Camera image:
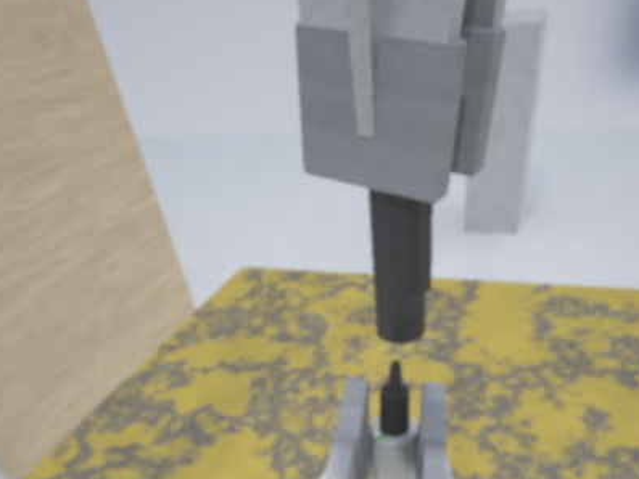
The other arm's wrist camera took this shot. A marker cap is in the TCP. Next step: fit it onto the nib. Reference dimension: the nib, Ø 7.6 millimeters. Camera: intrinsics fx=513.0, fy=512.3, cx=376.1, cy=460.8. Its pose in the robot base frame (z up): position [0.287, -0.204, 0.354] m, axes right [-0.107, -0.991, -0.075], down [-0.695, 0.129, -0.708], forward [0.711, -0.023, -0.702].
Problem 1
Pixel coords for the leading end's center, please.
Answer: (400, 332)

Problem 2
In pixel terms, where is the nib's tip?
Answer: (395, 363)

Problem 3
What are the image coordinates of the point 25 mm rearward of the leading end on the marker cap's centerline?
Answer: (397, 215)

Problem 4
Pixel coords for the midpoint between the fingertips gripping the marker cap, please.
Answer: (395, 171)

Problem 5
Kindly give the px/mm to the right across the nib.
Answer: 4.5

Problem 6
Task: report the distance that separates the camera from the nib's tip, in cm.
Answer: 11.7 cm

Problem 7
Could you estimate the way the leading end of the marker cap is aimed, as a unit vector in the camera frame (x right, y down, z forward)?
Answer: [0.05, 0.76, 0.65]

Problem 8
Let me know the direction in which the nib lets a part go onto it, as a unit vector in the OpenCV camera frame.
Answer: [0.00, 0.71, 0.71]

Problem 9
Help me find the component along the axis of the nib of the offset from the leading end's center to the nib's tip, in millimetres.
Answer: 3.8 mm

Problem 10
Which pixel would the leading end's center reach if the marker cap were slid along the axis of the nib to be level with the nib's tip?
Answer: (400, 347)

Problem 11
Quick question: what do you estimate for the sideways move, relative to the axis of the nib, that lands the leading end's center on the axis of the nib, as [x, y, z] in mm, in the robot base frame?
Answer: [-6.2, 1.9, 0.1]

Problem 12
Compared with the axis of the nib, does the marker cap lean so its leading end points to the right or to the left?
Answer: right

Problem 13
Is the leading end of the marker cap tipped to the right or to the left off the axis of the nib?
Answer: right

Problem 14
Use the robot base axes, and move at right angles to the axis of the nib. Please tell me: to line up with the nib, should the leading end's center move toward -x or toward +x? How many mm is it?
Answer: -x, 6.2 mm

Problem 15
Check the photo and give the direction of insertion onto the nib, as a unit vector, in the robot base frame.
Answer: [0.01, 0.07, -1.00]

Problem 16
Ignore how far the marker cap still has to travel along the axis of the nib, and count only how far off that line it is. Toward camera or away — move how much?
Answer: 6.4 mm toward the camera.

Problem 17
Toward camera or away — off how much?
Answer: 6.4 mm away from the camera.

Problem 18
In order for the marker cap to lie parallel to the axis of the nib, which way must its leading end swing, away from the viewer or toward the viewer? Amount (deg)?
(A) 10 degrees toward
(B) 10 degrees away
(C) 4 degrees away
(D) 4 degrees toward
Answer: C
